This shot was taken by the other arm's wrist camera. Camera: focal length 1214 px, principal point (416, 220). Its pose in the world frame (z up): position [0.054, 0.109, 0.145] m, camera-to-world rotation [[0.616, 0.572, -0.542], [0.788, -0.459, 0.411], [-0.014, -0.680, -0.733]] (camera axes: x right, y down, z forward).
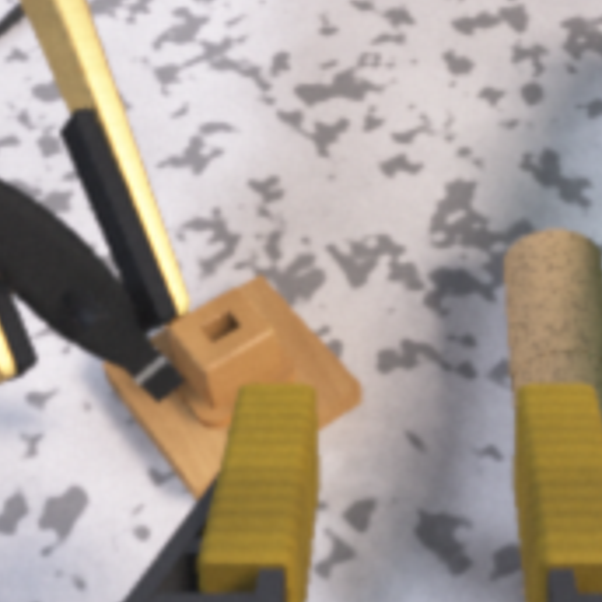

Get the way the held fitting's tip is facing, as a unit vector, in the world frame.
[0.09, 0.29, -0.95]
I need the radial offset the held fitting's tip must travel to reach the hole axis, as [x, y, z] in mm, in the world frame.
[-7.5, 11.7, 0.0]
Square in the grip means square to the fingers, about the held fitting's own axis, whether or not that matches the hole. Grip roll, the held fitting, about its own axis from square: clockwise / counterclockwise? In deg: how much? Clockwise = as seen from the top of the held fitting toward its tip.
Unclear from this view: somewhere between 10.0 degrees clockwise and 24.0 degrees counterclockwise. I'd look again from closer, or from another side.
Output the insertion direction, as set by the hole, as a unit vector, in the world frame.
[0.00, 0.00, -1.00]
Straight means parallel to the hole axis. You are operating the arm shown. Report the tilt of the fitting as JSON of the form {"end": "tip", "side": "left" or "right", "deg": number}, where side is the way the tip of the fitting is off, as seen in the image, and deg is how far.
{"end": "tip", "side": "right", "deg": 17.7}
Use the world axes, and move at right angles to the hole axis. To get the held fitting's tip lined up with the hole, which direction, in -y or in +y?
+y
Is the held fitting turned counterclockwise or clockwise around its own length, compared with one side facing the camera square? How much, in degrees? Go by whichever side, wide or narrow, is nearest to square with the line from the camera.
Hard to tell from this view: somewhere between 33.0 degrees clockwise and 0.0 degrees. I'd look again from closer, or from another side.
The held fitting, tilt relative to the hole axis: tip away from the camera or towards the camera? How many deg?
0.9 degrees away
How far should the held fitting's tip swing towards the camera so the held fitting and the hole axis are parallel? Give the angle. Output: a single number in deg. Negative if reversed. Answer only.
0.9
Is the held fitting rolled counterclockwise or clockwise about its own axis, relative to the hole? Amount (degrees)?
Unclear from this view: probably between 10.0 degrees clockwise and 23.0 degrees counterclockwise. A closer look or another angle would help.
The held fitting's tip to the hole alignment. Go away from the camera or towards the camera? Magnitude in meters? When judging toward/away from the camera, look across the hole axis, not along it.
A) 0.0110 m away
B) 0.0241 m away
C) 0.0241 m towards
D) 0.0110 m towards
A
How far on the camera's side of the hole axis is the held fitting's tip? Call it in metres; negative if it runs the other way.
0.0110
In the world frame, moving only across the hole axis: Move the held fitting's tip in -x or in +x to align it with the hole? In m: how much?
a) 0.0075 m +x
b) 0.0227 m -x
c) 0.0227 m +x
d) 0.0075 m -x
d
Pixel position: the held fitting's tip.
(166, 385)
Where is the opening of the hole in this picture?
(220, 326)
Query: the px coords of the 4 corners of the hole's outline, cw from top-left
(199, 327), (227, 310), (241, 325), (212, 342)
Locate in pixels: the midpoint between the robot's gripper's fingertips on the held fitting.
(94, 348)
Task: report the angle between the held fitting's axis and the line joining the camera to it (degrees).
40.5
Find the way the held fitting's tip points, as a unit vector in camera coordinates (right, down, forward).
[0.30, 0.57, 0.77]
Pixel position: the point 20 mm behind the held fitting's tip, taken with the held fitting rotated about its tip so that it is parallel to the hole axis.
(137, 281)
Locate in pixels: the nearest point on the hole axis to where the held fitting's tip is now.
(215, 303)
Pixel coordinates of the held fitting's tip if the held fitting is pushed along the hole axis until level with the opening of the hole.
(172, 408)
